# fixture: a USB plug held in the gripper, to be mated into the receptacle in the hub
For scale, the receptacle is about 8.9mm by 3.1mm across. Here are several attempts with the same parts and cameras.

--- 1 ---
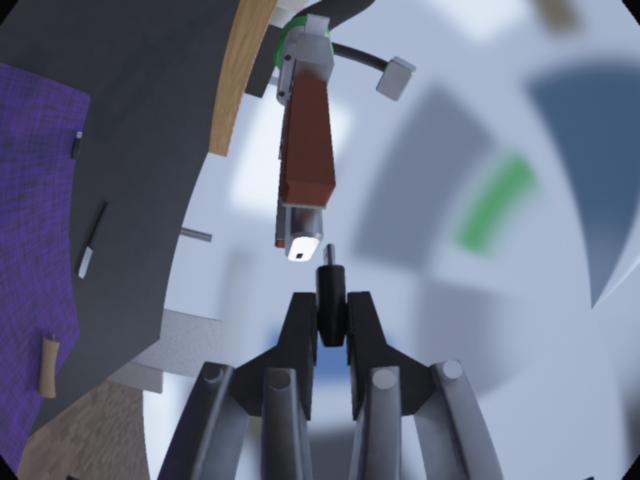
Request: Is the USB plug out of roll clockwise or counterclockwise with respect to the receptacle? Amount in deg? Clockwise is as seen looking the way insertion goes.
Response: counterclockwise, 3 degrees

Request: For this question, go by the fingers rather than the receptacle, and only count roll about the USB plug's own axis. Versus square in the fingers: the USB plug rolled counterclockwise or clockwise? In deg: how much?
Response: clockwise, 13 degrees

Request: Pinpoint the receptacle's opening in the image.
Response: [299, 256]

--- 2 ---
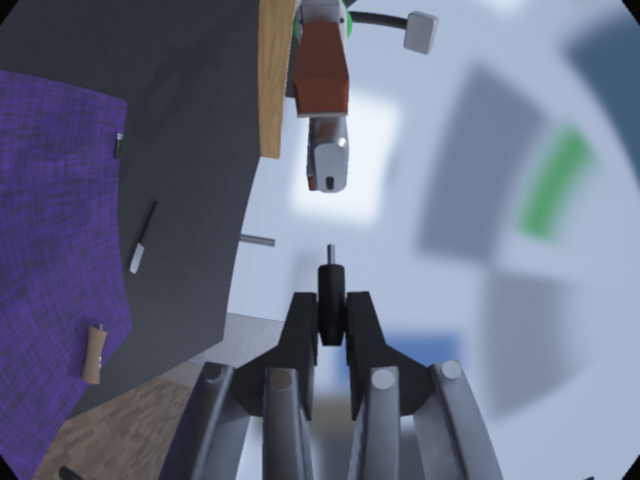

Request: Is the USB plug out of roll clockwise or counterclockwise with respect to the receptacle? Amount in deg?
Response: 0 degrees

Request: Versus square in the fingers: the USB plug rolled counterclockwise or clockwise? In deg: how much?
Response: 0 degrees

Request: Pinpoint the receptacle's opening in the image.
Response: [329, 183]

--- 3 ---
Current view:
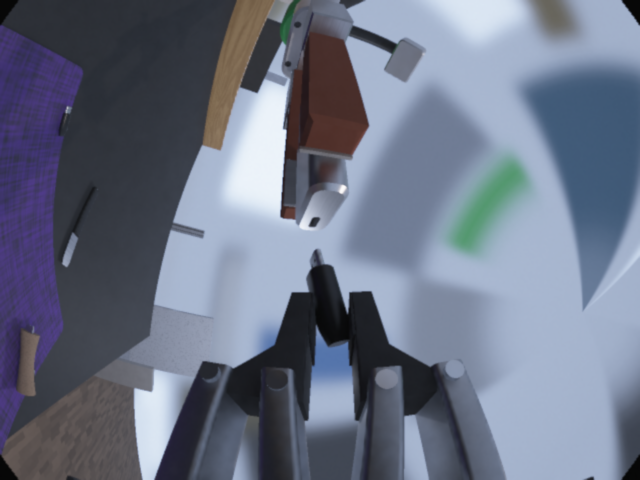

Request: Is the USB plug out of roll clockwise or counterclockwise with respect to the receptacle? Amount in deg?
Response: clockwise, 3 degrees

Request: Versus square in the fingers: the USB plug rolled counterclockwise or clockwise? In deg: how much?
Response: clockwise, 20 degrees

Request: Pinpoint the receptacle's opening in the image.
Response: [314, 222]

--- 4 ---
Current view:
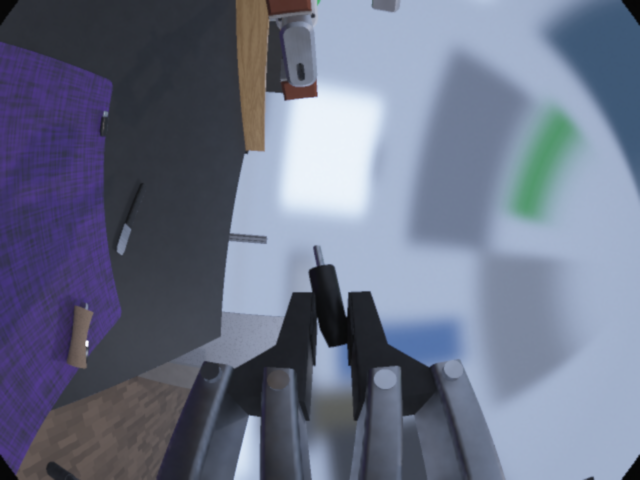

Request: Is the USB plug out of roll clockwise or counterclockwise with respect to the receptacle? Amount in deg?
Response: counterclockwise, 3 degrees

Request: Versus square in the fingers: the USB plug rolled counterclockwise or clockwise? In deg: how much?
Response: counterclockwise, 3 degrees

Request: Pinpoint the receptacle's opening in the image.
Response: [300, 72]

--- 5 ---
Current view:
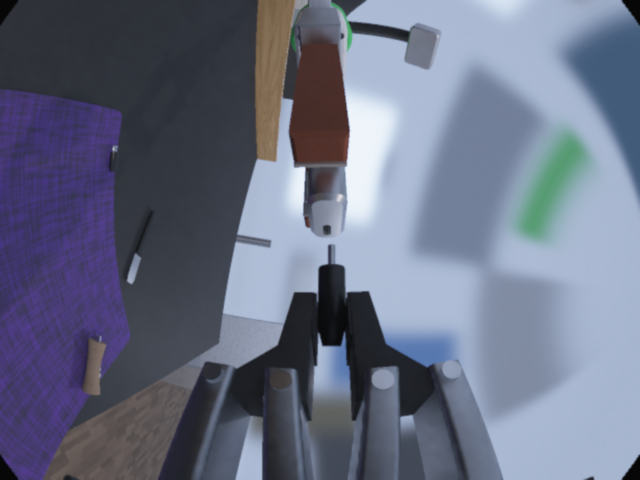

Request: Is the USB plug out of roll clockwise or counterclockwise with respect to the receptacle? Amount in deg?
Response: counterclockwise, 1 degree

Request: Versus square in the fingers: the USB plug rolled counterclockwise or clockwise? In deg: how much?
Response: 0 degrees

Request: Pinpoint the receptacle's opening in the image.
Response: [326, 230]

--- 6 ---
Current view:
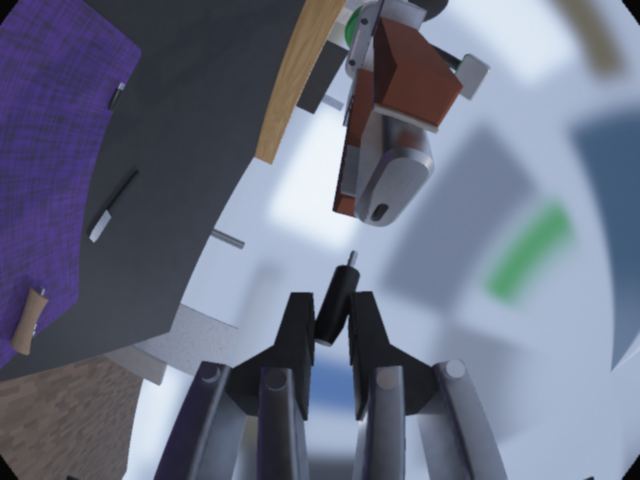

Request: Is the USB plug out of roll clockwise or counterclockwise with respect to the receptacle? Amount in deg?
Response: counterclockwise, 6 degrees

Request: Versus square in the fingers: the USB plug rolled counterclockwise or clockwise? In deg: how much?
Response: clockwise, 9 degrees

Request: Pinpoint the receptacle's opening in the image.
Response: [378, 213]

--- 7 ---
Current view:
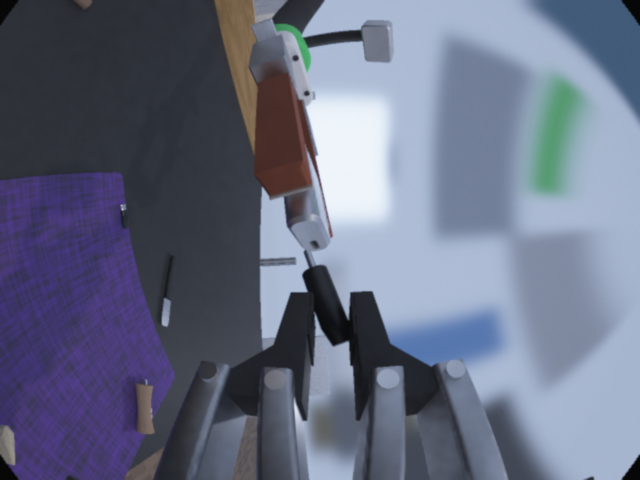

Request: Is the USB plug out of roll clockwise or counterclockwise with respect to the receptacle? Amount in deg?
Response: clockwise, 8 degrees

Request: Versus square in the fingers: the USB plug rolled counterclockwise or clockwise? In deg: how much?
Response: counterclockwise, 2 degrees

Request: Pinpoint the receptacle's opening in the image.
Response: [314, 244]

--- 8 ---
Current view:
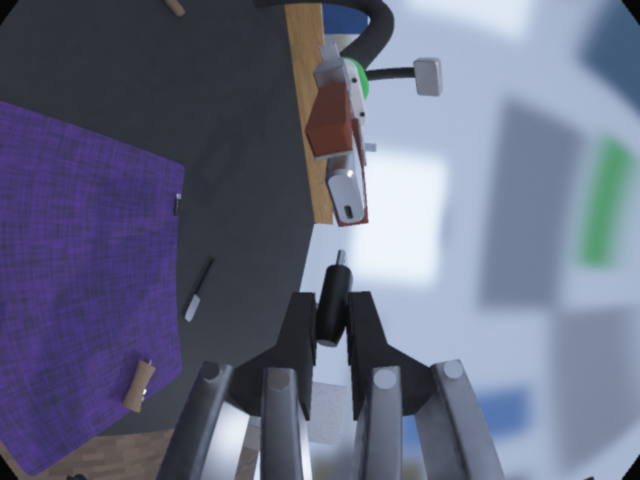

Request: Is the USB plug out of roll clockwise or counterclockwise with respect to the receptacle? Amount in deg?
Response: clockwise, 2 degrees

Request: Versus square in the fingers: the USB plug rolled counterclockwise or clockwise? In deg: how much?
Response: counterclockwise, 12 degrees

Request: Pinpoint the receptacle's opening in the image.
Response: [348, 212]
